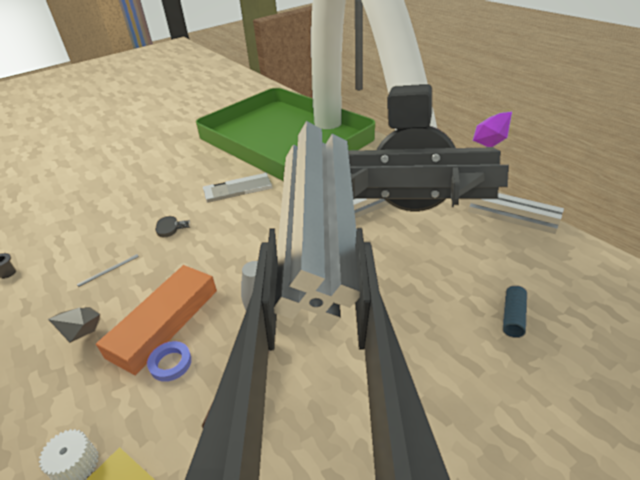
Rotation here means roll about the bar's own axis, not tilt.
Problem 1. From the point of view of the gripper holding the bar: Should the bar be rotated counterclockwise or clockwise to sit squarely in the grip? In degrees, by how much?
counterclockwise, 28 degrees
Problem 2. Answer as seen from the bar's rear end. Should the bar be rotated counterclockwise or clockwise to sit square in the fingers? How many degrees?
counterclockwise, 28 degrees
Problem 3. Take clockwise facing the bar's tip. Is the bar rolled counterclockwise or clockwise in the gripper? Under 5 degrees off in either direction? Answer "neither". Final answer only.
counterclockwise
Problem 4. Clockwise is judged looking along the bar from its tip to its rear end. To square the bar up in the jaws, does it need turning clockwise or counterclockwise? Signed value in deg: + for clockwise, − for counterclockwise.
28
